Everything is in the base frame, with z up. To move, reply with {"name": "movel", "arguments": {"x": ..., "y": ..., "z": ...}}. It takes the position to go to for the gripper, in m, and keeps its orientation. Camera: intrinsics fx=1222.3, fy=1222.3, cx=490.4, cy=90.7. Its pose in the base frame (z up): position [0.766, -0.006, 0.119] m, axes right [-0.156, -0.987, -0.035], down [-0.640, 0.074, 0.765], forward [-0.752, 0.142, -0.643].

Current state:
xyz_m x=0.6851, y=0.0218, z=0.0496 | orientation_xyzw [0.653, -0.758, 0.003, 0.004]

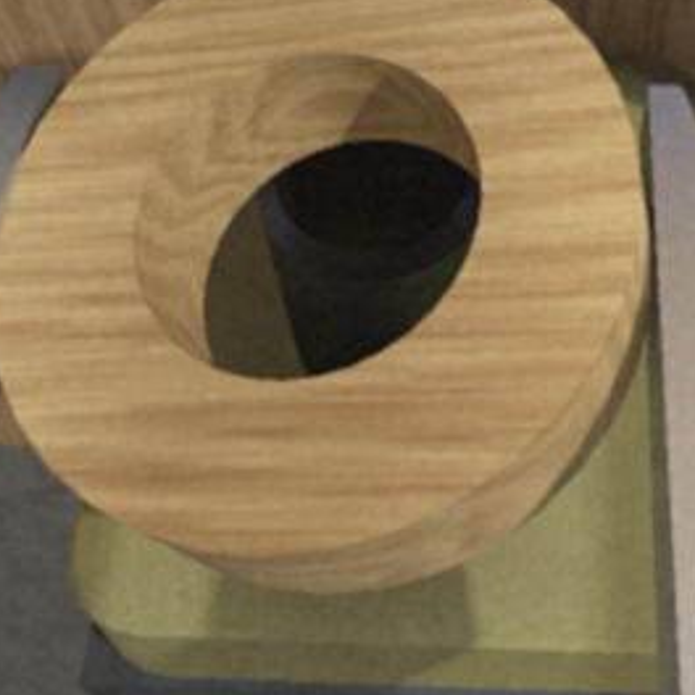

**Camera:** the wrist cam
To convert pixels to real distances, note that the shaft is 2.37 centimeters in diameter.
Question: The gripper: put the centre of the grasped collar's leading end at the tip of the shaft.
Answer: {"name": "movel", "arguments": {"x": 0.6777, "y": 0.0238, "z": 0.0323}}
